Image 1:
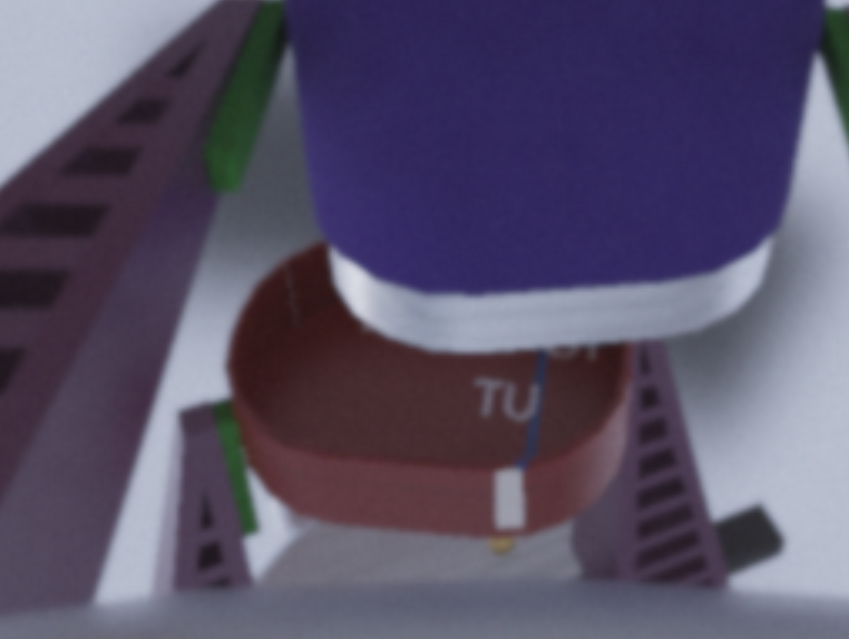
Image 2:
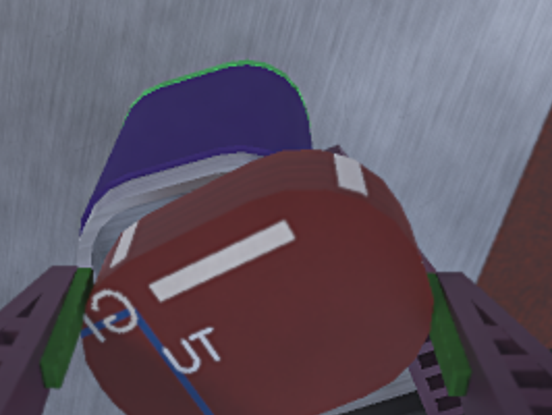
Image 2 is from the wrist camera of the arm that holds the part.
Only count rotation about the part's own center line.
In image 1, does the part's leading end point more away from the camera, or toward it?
toward
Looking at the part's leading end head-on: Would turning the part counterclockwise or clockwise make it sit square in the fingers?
counterclockwise
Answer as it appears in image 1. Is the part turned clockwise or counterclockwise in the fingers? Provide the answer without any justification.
clockwise
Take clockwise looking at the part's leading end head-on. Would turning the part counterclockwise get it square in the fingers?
yes
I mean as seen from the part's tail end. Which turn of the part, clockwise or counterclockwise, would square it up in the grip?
clockwise
